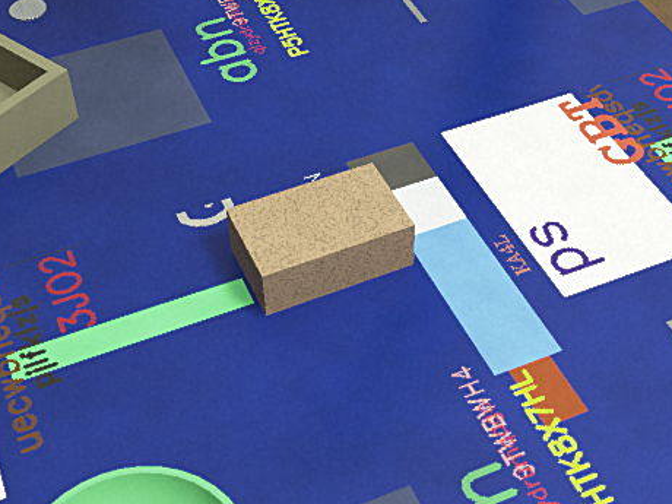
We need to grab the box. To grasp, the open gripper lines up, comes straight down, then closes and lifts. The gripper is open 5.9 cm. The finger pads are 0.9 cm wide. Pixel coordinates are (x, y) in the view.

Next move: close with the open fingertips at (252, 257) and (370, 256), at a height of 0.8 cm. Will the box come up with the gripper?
No.
